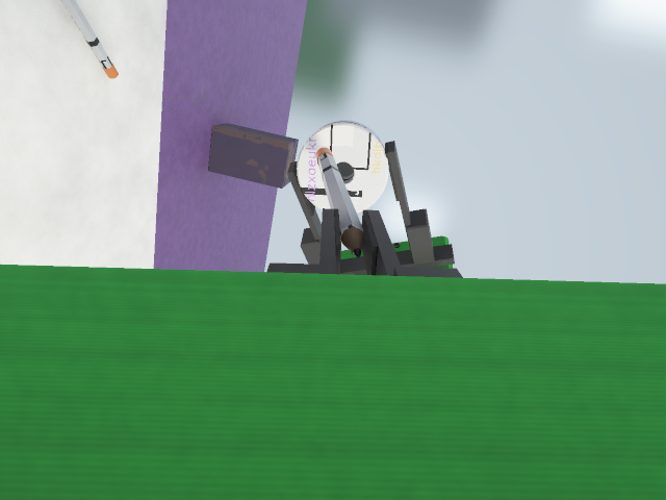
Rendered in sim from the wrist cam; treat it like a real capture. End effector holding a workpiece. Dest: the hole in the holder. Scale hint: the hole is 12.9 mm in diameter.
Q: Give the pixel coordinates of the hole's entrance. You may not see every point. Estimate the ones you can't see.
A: (343, 173)
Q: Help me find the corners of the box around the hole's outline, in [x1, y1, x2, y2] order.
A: [332, 162, 353, 184]
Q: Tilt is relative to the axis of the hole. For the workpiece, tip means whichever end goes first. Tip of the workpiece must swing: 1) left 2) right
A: 2
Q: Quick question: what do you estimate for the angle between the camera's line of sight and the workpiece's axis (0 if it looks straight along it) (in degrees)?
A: 16.3
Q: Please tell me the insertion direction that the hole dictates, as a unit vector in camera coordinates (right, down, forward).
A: [0.09, -0.36, 0.93]
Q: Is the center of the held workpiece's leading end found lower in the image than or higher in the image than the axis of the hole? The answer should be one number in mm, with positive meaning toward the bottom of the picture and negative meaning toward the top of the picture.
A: -12.1
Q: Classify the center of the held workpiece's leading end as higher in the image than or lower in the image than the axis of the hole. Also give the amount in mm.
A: 12.1 mm higher
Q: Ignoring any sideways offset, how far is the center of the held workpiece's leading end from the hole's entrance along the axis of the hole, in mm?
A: Hard to tell from nearly end-on: roughly 0 to 16 mm. A side view would settle it.
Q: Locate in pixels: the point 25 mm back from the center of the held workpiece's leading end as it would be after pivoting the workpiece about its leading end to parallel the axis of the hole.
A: (318, 162)
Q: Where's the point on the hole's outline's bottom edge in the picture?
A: (342, 184)
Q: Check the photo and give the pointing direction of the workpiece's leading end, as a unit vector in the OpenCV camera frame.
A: [-0.11, -0.47, 0.88]
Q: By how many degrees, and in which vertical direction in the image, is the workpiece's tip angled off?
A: 6.9° up
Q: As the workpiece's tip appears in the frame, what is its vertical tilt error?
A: Tip tilted up
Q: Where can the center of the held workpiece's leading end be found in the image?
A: (323, 154)
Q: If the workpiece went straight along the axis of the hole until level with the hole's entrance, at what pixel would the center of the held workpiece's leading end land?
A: (325, 152)
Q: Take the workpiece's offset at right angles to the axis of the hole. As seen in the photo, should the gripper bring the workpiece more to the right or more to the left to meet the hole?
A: It should bring it more to the right.
